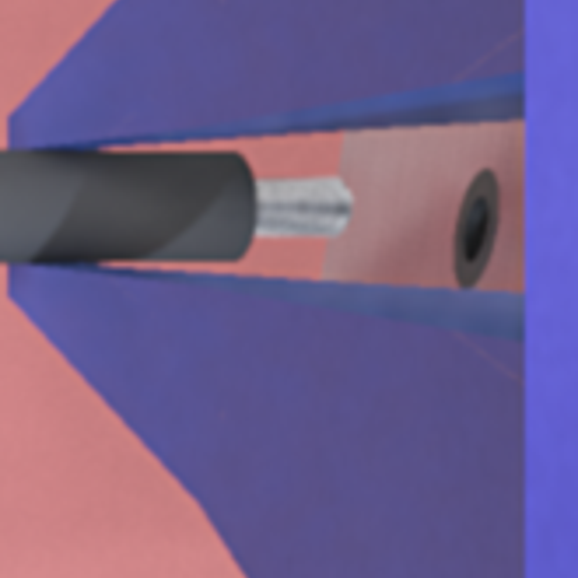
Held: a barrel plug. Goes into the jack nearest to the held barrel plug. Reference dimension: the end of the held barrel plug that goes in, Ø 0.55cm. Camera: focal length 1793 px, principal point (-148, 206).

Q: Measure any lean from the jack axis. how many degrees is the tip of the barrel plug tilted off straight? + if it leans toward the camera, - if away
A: -15°

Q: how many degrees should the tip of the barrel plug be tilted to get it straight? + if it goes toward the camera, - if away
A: +15°

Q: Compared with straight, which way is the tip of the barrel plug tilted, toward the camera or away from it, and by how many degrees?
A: Away from the camera, 15°

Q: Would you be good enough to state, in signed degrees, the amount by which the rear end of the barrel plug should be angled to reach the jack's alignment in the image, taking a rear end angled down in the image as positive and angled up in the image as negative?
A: -9°

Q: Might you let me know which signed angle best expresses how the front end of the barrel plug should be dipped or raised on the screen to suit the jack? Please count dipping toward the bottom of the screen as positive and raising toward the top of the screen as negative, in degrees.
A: +9°

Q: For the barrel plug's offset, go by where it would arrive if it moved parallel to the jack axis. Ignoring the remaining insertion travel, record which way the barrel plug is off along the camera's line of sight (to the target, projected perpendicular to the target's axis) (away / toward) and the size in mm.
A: Away, 9 mm

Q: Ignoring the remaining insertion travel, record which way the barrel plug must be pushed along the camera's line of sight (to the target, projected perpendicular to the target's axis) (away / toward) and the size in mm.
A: Toward, 9 mm
